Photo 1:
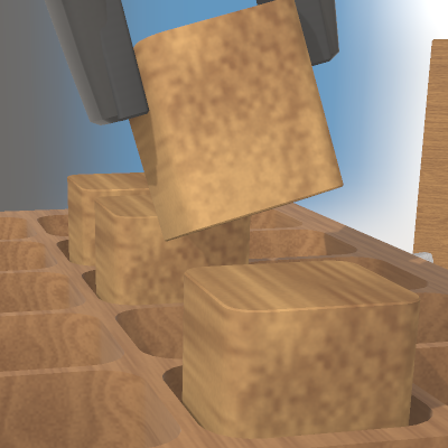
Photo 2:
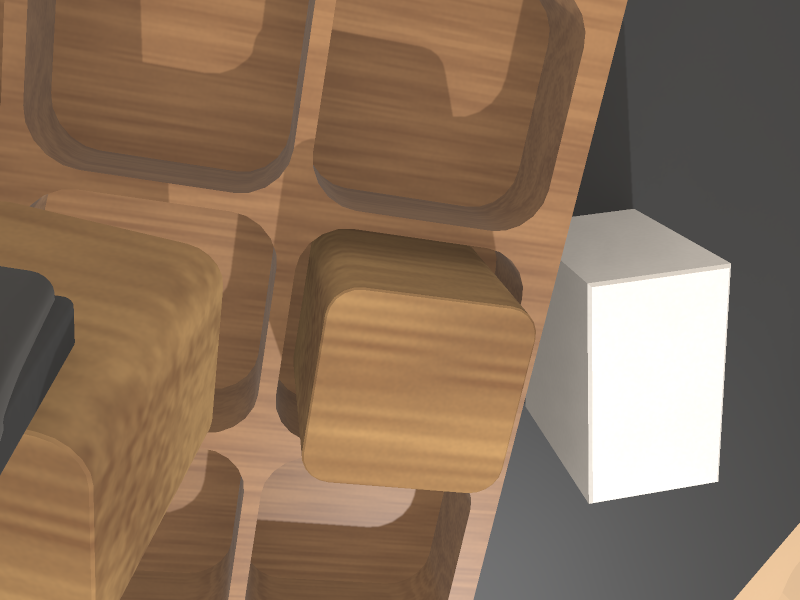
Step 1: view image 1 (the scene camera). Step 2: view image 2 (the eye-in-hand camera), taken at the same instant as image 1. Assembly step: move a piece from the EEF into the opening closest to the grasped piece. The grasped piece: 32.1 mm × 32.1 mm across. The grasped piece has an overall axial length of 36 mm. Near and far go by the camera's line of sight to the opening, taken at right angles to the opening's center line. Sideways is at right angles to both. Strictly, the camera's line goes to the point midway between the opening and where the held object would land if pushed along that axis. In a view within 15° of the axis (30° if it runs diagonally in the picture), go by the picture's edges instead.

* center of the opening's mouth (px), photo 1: (219, 328)
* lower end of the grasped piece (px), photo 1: (250, 215)
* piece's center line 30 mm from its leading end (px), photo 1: (208, 69)
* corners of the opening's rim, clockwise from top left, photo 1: (108, 310), (277, 300), (346, 348), (148, 361)
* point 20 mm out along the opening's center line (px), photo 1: (222, 231)
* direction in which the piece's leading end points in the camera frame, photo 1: [0.29, 0.94, 0.15]
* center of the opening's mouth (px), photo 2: (144, 318)
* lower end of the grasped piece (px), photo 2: (101, 327)
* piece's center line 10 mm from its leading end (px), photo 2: (64, 371)
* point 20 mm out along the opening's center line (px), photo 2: (126, 370)
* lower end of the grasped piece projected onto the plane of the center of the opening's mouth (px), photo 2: (126, 275)
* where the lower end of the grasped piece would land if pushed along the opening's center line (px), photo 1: (246, 322)
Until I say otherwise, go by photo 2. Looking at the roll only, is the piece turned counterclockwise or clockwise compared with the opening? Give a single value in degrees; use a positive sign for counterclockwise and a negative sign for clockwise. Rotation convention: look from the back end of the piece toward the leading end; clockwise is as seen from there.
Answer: 0.2
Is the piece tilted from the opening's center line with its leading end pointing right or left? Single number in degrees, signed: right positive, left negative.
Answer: 10.2
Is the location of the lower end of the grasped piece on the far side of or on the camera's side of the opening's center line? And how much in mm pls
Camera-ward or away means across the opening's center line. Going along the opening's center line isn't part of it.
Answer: camera's side, 5.8 mm
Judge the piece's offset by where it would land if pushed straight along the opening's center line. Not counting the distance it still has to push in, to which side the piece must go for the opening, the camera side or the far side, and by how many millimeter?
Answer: To the far side, 5.8 mm.
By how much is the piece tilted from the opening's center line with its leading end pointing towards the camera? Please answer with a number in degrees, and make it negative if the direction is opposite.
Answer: 17.7
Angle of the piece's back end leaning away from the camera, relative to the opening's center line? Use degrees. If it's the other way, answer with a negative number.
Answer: 17.7
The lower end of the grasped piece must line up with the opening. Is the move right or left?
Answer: right
